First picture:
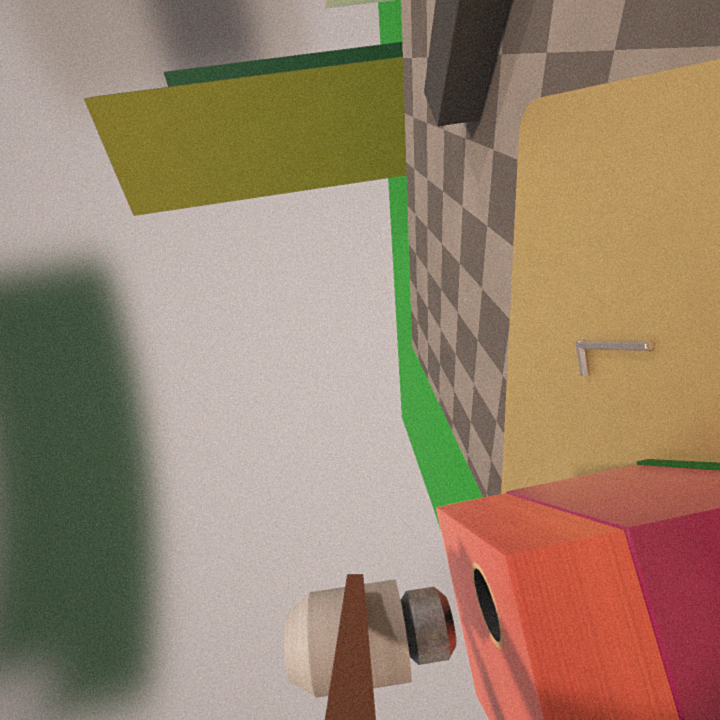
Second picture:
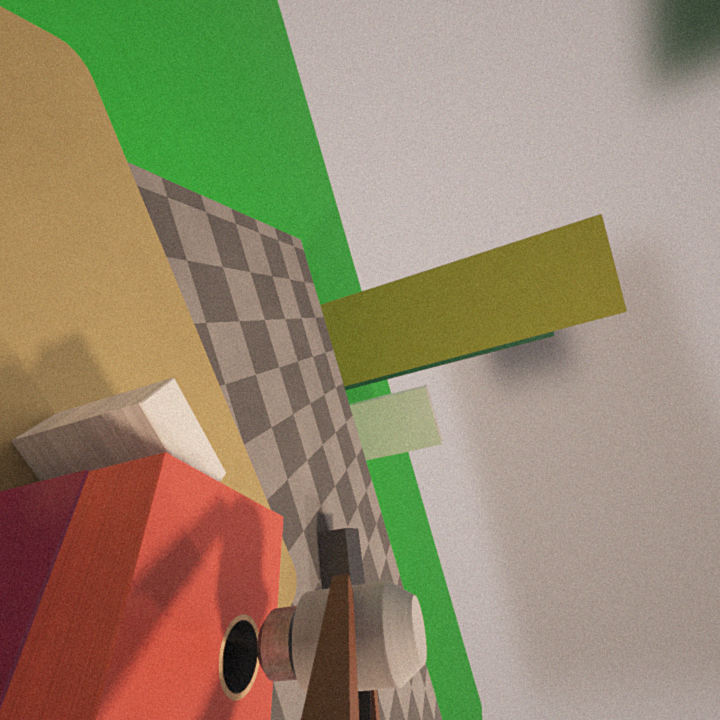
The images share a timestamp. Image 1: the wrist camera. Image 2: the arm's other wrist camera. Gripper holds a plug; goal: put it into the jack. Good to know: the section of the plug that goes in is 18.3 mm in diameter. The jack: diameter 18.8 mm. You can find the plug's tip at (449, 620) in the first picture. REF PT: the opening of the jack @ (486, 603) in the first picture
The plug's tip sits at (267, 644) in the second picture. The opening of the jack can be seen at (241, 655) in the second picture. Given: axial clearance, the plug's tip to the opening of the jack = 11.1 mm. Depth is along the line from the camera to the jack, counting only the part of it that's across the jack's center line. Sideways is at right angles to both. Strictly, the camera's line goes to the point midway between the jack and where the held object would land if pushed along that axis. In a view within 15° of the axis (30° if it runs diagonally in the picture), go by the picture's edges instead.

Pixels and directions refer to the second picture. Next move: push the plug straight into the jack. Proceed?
No. Swing the plug's back end 3° towards the camera, pivoting on its tip. Shift the plug 2.2 mm down in the image and 2.9 mm away from the camera. Then push it straight in.
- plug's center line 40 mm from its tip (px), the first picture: (313, 641)
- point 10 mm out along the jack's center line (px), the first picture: (453, 611)
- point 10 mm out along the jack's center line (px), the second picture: (269, 652)
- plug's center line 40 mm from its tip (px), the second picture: (395, 631)
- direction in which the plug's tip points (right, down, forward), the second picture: [-0.95, 0.24, 0.21]
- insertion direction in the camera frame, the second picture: [-0.93, 0.26, 0.26]
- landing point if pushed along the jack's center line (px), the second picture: (236, 647)
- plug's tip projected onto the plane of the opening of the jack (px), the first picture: (486, 612)
